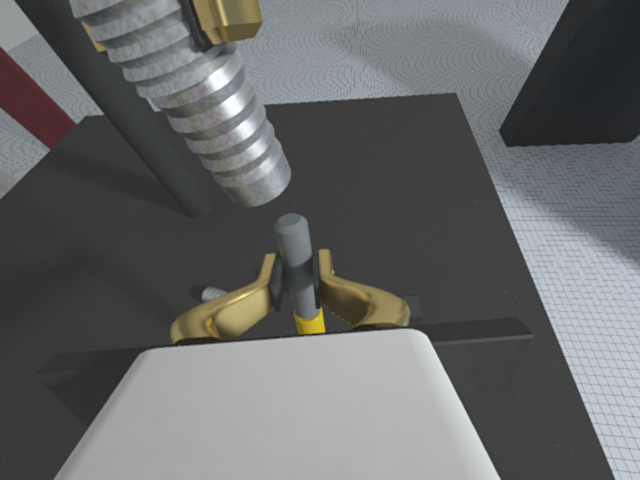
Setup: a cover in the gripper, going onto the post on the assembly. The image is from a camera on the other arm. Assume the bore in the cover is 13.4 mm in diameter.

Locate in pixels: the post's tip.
(289, 219)
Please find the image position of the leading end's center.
(259, 181)
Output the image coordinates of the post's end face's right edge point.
(300, 217)
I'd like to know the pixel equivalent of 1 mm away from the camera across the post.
1.4
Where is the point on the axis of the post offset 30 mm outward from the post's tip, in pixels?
(272, 132)
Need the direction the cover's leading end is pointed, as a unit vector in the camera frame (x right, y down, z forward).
[0.24, 0.53, 0.81]
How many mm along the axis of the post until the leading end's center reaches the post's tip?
15.2 mm
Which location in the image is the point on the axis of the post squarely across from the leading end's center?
(281, 180)
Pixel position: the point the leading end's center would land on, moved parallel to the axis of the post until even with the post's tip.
(269, 220)
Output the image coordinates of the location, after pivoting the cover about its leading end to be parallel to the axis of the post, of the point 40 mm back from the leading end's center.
(219, 21)
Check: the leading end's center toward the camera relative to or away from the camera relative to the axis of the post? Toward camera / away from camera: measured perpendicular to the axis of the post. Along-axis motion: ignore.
away
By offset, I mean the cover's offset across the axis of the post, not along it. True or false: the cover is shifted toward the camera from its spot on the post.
False
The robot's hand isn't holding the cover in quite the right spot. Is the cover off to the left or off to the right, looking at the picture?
It's off to the left.
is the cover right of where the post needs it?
no
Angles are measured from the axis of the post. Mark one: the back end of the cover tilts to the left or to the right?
left
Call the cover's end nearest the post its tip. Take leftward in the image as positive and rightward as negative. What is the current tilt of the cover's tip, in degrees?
-13°
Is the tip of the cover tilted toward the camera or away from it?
away
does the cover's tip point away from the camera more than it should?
yes
